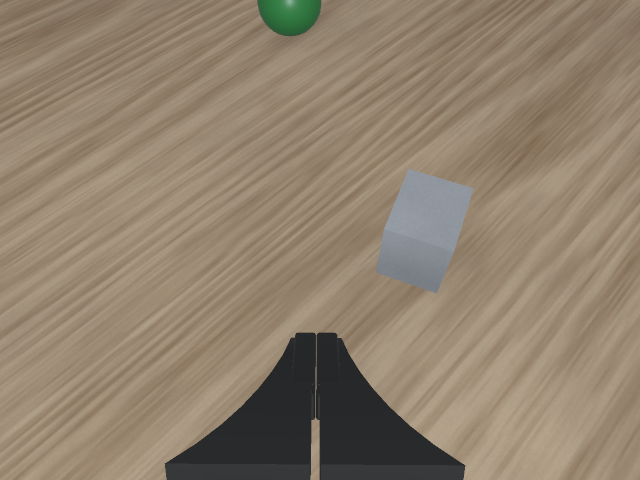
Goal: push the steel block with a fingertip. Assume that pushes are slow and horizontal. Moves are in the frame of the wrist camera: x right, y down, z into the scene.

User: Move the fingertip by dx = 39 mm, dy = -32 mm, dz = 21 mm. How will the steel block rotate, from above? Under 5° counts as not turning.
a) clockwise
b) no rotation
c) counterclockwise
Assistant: c

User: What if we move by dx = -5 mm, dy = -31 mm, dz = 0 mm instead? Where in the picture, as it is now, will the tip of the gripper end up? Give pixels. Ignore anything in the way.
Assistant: (301, 244)

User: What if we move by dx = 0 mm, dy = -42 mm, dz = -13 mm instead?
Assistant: (315, 208)
